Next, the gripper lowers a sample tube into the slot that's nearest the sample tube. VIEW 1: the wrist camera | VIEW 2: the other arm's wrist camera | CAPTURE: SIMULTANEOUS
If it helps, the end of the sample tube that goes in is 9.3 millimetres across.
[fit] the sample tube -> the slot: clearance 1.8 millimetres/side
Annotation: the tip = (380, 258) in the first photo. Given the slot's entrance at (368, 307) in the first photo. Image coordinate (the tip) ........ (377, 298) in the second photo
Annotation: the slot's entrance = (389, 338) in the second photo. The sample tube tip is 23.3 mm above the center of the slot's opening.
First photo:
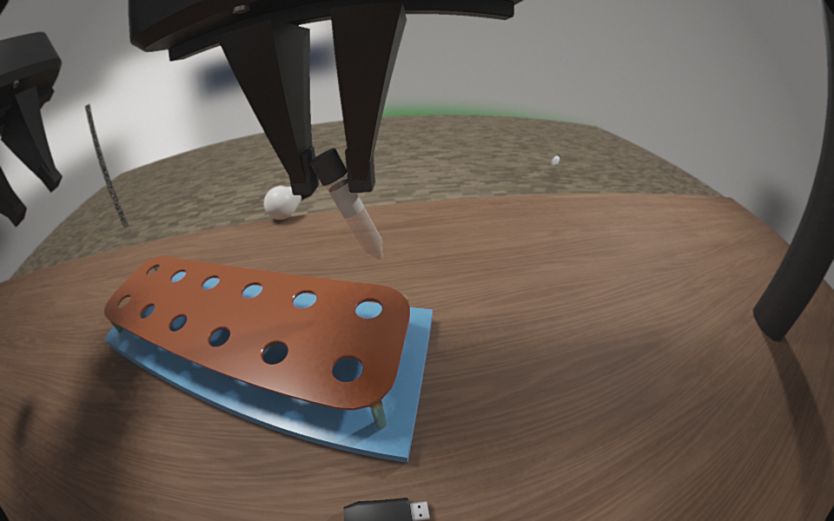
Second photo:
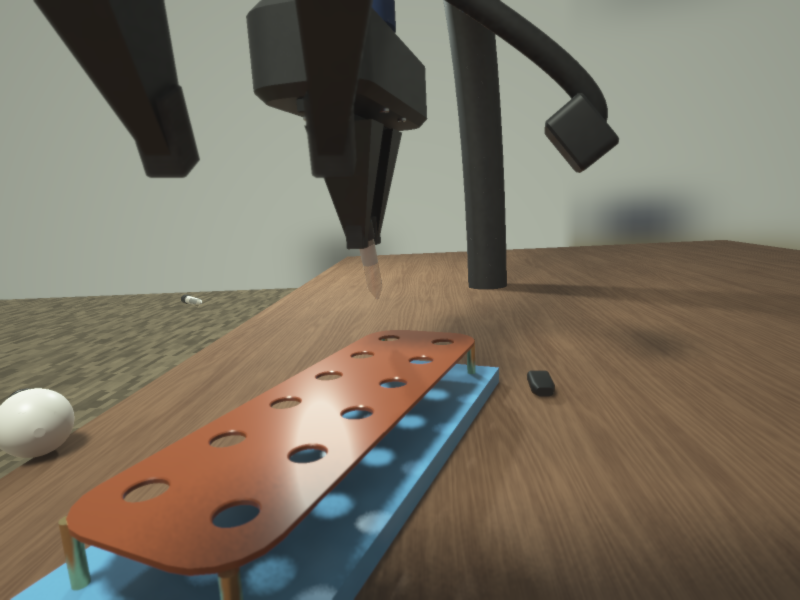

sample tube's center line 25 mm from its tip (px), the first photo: (353, 212)
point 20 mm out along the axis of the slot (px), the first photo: (363, 275)
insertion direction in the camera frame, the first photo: [0.00, 0.79, 0.61]
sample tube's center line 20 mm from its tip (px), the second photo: (371, 270)
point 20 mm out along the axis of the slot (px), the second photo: (387, 305)
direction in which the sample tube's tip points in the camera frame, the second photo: [0.15, 0.84, 0.52]
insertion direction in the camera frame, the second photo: [0.05, 0.98, 0.18]
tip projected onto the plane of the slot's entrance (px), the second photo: (379, 334)
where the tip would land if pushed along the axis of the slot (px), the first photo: (383, 296)
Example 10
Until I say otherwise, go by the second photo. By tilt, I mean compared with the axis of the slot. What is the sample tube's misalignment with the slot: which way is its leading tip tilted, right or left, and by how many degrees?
Right, 7 degrees
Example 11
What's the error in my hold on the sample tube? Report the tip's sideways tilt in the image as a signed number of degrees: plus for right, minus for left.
7°
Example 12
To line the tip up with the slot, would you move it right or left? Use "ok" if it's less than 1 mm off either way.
right
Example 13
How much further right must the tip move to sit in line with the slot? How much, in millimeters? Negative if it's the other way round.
5.7
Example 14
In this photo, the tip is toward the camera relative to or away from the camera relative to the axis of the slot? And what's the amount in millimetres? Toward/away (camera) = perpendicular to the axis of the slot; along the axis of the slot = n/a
away, 8.9 mm
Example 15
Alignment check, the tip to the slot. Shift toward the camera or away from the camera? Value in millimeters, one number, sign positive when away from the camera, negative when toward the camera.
-8.9
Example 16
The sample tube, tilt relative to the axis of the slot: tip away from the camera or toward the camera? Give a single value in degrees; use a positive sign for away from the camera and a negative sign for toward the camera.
21
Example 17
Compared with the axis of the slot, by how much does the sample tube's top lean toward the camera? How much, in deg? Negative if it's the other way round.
21
